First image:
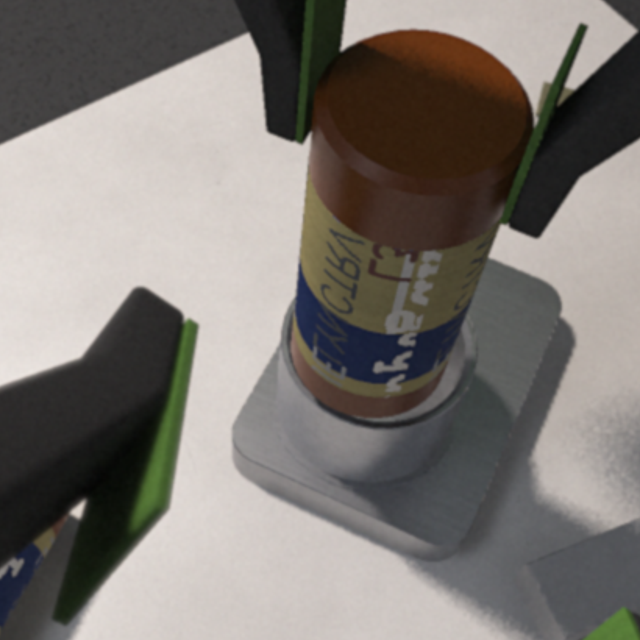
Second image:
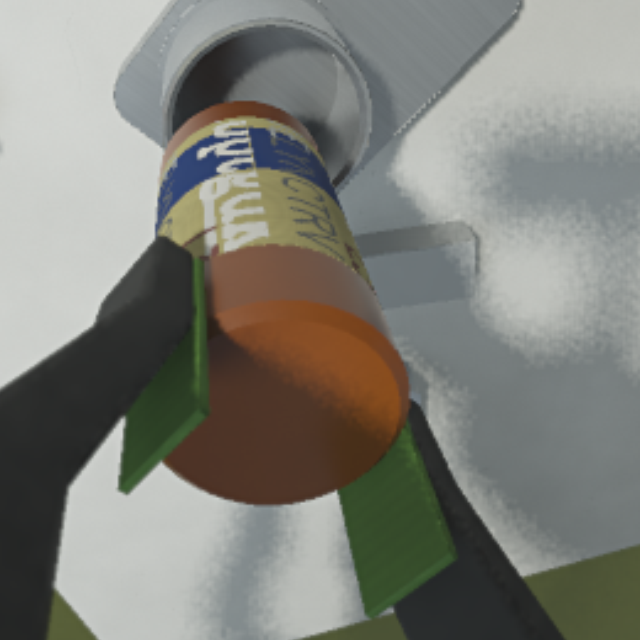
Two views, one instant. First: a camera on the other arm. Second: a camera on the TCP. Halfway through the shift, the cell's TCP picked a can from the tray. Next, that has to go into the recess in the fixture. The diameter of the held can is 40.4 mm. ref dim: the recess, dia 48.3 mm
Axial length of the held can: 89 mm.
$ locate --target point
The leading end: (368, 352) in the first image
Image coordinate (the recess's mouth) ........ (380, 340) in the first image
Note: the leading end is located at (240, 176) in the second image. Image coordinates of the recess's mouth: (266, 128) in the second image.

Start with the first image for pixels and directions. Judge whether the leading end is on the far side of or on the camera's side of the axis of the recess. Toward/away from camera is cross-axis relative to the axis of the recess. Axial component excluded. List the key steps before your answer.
The first image: leading end at (368, 352), recess at (380, 340)
The second image: leading end at (240, 176), recess at (266, 128)
Let g be the gap along the axis, d the offset away from the first image's camera, and s the offset to the right in the first image
s ≈ -2.3 mm
In the first image it looks -3.8 mm out along the axis: 0.54 g + 0.84 d + 0.01 s = -3.8
In the second image it looks 9.8 mm out along the axis: 0.36 g - 0.68 d + 0.64 s = 9.8
Solving: g = 10.3 mm, d = -11.1 mm
Answer: Camera's side

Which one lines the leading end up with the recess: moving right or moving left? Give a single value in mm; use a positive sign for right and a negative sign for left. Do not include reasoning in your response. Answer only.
2.3

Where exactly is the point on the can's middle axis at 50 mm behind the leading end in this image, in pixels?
(396, 233)

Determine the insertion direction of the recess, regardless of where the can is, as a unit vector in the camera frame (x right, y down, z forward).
[-0.08, 0.46, 0.88]

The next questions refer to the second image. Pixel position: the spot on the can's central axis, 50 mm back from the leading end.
(256, 282)

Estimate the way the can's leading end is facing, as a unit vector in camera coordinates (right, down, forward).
[-0.04, -0.52, 0.86]

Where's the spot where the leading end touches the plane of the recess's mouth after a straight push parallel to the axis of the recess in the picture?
(238, 160)

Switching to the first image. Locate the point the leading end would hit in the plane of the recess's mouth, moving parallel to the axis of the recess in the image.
(363, 372)
